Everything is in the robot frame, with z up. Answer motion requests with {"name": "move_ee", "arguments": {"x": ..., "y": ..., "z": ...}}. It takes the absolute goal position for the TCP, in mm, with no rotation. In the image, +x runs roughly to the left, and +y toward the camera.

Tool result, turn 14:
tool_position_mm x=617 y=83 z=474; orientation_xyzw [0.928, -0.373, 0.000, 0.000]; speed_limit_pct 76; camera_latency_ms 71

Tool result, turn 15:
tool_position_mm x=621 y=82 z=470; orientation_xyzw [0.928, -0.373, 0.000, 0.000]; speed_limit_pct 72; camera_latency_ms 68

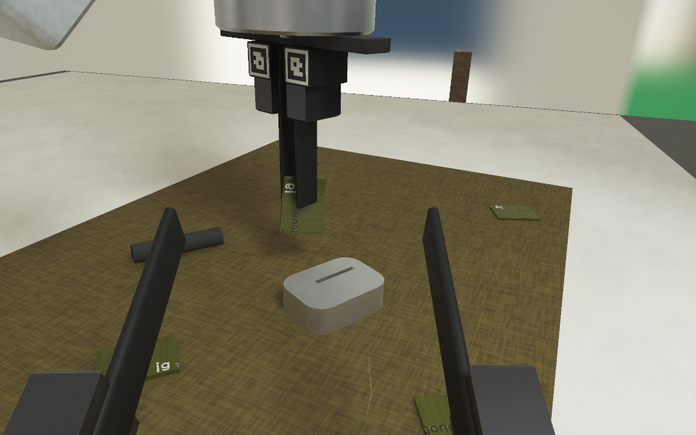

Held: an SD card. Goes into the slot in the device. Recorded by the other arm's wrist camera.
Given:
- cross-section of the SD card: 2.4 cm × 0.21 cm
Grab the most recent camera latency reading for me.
68 ms
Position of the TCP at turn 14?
x=617 y=83 z=474
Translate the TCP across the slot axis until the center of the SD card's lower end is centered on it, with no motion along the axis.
{"name": "move_ee", "arguments": {"x": 601, "y": 111, "z": 470}}
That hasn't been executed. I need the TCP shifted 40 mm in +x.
{"name": "move_ee", "arguments": {"x": 661, "y": 82, "z": 470}}
